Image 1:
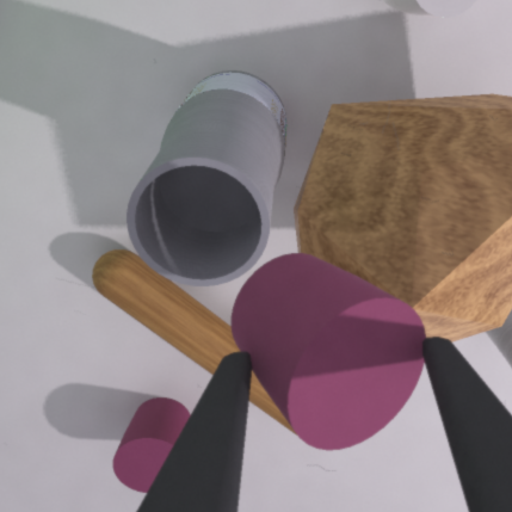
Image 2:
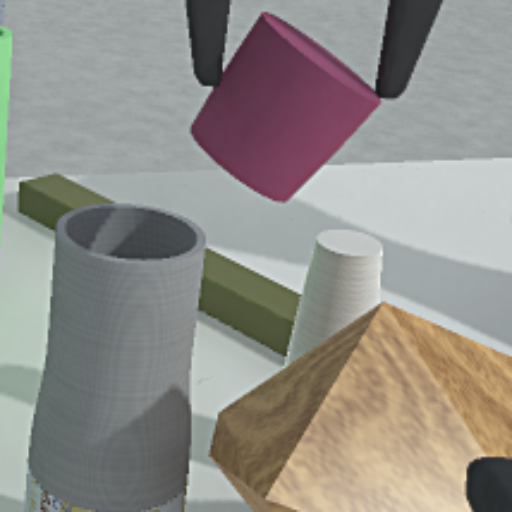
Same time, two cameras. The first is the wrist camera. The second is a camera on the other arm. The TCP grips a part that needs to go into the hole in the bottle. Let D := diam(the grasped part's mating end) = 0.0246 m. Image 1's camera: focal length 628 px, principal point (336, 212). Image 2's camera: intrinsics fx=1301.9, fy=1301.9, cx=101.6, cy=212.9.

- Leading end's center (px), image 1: (285, 308)
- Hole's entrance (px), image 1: (198, 224)
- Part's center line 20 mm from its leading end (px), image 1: (347, 362)
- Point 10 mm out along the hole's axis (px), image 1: (191, 246)
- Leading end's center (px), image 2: (238, 163)
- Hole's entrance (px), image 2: (131, 232)
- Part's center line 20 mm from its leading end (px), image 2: (307, 75)
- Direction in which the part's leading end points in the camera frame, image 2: [-0.57, 0.76, 0.31]
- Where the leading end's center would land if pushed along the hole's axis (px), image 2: (226, 258)
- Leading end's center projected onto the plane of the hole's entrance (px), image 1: (287, 261)
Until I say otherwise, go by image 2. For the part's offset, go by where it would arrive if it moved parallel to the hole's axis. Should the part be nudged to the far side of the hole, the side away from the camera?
Yes
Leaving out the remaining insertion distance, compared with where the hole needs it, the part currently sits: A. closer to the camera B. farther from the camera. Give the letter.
A
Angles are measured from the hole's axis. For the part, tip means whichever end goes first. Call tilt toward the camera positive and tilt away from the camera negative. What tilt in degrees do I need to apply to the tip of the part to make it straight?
-3.9°
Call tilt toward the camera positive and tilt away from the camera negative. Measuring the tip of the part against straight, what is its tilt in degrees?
+3.9°
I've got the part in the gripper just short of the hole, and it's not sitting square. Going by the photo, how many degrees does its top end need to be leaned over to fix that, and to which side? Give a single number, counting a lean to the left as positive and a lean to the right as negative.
29.9°
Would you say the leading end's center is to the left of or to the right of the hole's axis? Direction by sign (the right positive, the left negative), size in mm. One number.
18.4
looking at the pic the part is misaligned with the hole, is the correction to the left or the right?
to the left
